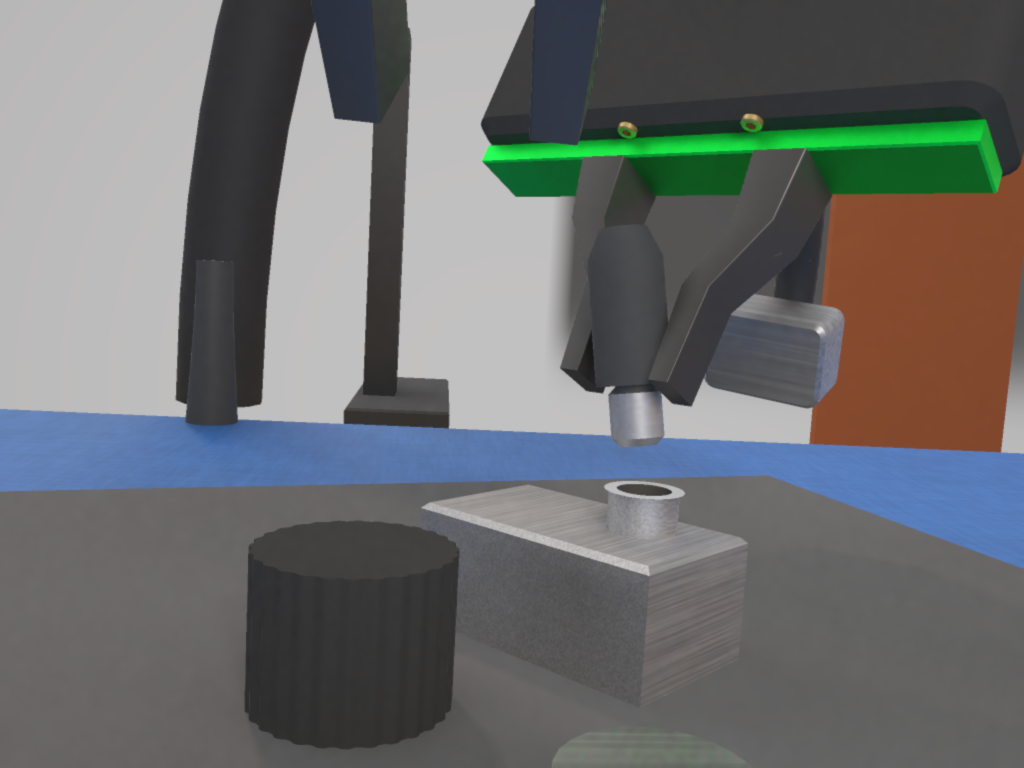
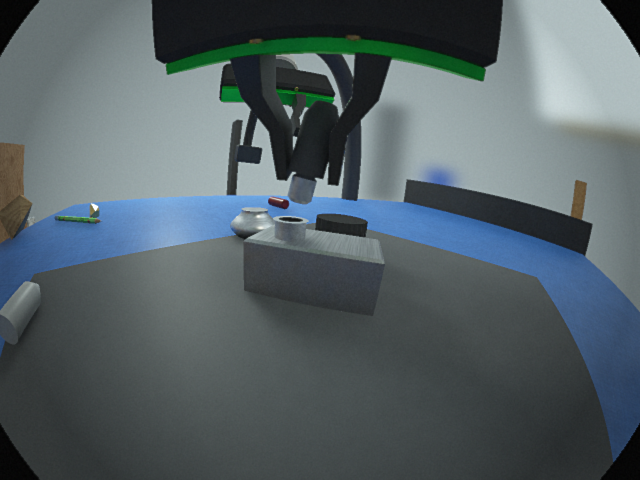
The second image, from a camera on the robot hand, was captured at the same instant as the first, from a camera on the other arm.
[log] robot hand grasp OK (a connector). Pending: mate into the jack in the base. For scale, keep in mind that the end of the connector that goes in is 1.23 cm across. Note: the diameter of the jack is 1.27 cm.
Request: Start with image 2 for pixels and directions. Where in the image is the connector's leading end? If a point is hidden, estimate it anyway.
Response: (298, 202)
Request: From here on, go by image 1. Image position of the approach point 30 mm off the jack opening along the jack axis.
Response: (653, 359)
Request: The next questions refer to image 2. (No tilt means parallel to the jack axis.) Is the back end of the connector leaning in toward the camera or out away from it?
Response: toward
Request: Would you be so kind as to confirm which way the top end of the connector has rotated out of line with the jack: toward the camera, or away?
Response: Toward
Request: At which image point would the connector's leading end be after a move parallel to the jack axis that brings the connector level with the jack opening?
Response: (296, 221)
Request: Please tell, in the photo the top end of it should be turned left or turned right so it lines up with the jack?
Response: left
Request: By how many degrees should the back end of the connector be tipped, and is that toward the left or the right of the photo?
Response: 9.5°, toward the left.
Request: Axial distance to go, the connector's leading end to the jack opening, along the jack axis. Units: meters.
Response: 0.0096 m
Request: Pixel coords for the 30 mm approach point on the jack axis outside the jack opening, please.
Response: (296, 160)
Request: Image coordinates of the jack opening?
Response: (290, 219)
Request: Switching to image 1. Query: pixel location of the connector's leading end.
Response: (638, 445)
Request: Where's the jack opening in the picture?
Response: (644, 489)
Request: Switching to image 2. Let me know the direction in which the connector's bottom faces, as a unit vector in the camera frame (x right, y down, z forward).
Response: [-0.27, 0.92, 0.29]
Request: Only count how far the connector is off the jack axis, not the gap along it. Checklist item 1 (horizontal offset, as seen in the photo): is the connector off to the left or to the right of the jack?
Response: Right
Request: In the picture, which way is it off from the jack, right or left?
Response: right
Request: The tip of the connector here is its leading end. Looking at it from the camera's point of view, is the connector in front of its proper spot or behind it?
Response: front
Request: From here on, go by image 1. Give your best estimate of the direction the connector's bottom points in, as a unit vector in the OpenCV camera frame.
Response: [0.07, 1.00, -0.01]
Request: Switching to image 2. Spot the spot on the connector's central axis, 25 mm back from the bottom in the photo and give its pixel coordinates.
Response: (311, 152)
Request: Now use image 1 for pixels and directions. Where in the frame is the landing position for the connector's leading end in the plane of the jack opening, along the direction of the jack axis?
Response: (635, 486)
